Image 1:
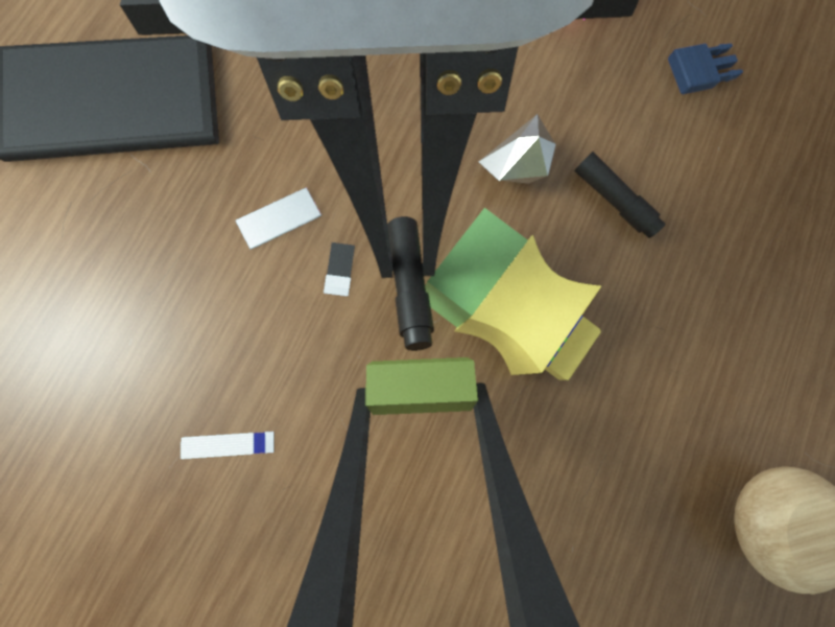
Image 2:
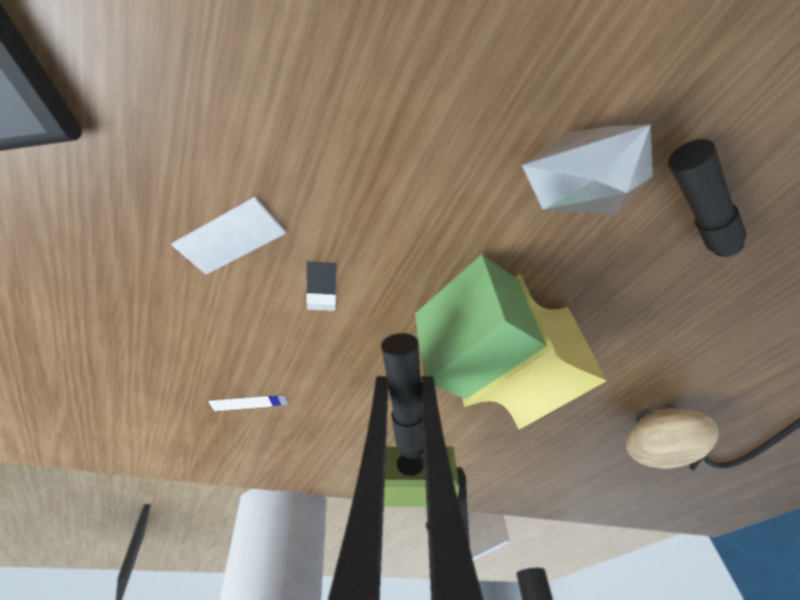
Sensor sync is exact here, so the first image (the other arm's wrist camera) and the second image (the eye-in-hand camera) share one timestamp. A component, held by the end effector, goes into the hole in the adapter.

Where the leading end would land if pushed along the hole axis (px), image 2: [412, 460]
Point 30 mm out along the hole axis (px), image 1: [414, 295]
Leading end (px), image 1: [418, 346]
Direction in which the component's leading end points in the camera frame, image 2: [0.10, 0.85, 0.51]
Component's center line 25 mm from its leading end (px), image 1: [411, 290]
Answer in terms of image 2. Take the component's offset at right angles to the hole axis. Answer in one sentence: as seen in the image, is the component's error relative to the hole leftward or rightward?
Its error is rightward.
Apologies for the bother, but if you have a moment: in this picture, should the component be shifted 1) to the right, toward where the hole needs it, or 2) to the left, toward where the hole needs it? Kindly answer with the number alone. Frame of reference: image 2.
2
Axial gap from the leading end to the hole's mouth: 8 mm
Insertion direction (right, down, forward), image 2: [0.00, 0.85, 0.53]
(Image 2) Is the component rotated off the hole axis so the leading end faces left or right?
Right
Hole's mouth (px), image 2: [410, 463]
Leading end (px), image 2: [412, 448]
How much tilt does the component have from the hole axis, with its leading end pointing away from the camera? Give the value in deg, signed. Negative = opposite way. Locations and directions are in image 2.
0
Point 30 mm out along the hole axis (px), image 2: [410, 416]
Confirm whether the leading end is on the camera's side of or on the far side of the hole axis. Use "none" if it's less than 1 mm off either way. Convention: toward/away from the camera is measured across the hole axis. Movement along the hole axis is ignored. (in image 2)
Far side
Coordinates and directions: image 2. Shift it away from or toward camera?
Toward
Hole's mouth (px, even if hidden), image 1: [416, 365]
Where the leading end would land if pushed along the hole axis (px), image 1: [419, 366]
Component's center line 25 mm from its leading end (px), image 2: [407, 407]
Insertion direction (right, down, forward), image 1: [0.04, 0.93, -0.37]
